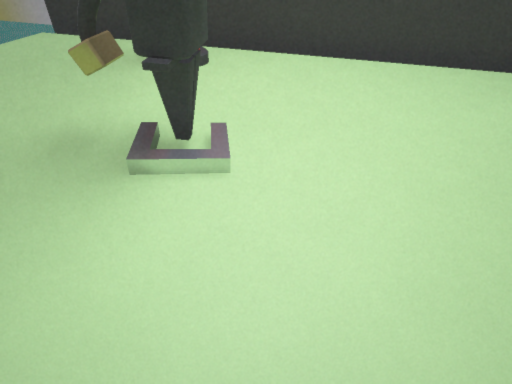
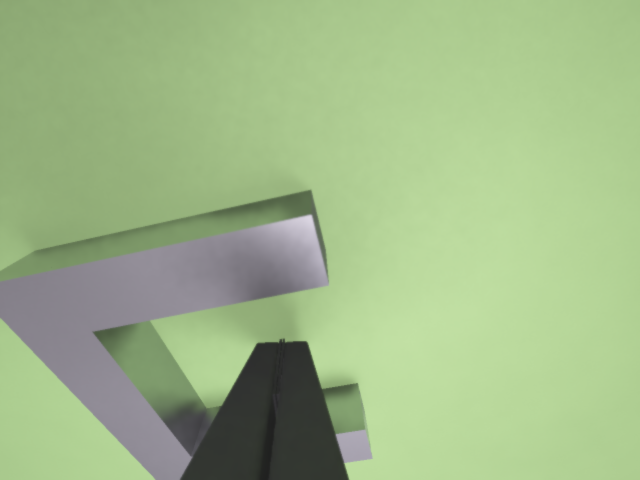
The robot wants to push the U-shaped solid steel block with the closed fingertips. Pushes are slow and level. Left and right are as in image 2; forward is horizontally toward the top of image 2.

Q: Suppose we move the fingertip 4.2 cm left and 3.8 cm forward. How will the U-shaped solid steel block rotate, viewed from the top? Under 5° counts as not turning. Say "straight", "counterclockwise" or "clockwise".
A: counterclockwise

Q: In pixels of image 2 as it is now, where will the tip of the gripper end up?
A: [87, 241]

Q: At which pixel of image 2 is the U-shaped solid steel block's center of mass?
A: [199, 371]

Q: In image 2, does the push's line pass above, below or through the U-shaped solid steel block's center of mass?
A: Above it
